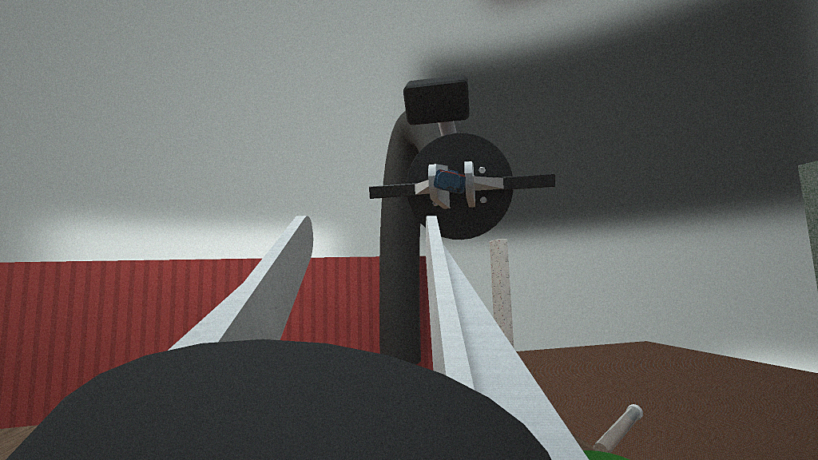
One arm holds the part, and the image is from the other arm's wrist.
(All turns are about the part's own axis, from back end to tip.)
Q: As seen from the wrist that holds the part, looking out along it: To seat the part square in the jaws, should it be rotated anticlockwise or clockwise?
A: Clockwise
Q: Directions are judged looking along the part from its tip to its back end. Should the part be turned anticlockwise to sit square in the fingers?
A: Yes
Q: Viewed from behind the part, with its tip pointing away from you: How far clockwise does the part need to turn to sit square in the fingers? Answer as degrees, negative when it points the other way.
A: 16.1
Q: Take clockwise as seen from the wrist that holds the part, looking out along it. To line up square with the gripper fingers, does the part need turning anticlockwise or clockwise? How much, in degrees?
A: Clockwise, 16.1°
